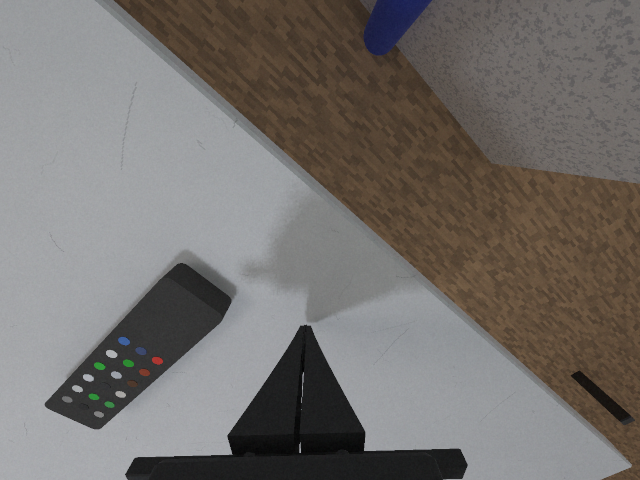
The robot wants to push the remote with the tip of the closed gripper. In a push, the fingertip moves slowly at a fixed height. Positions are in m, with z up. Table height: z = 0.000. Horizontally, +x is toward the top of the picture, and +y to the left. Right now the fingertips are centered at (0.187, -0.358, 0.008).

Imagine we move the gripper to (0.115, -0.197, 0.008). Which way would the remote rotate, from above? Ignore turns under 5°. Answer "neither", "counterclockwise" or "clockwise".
clockwise

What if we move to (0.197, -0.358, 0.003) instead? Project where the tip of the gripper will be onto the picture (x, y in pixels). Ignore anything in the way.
(305, 312)

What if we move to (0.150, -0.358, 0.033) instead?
(305, 403)

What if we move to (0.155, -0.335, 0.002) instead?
(276, 357)
